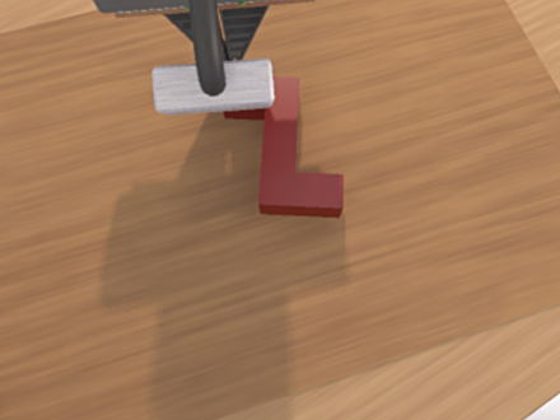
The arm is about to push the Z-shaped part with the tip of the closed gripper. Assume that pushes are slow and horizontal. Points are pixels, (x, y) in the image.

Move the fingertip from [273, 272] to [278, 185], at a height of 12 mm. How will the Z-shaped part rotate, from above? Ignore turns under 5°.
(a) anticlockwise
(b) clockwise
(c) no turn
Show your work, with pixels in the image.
In the image, it goes mostly up.
The center of mass is at [280, 144].
The push's line passes through the center of mass.
Pushing up, through the center of mass, slides it with almost no turn.
Answer: c
